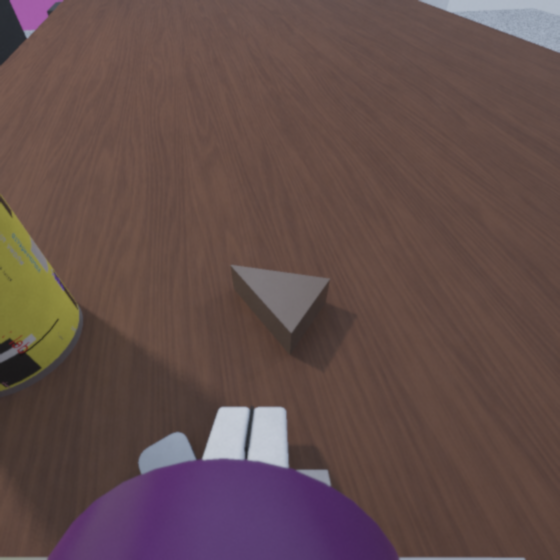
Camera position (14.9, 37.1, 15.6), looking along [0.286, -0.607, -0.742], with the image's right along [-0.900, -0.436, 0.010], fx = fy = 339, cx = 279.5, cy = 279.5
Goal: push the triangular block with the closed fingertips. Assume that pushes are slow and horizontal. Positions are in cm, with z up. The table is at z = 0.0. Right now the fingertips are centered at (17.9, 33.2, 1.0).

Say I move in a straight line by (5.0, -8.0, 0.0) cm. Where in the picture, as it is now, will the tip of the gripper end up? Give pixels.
(243, 267)

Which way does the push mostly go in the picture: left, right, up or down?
up

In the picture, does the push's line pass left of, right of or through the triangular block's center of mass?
Left of it

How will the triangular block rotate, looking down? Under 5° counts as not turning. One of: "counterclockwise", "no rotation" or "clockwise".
clockwise

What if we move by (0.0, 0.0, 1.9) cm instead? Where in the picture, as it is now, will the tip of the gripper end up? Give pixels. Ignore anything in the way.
(250, 412)

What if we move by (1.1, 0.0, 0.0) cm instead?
(228, 417)

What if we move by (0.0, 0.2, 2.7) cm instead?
(245, 409)

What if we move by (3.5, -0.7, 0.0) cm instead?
(191, 379)

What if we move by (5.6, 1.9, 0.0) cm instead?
(117, 411)

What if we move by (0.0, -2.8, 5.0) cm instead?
(283, 306)

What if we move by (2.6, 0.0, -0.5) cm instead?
(202, 406)
